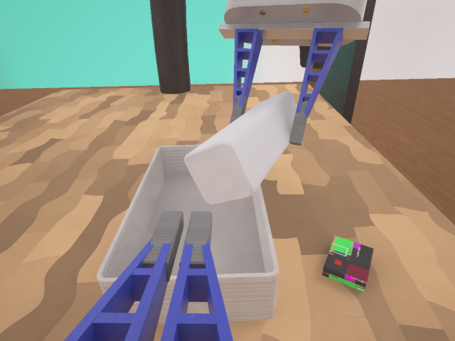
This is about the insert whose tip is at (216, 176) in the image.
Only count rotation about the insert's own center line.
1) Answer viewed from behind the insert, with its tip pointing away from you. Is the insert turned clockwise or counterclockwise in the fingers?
clockwise
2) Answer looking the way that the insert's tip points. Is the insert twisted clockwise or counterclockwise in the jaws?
clockwise
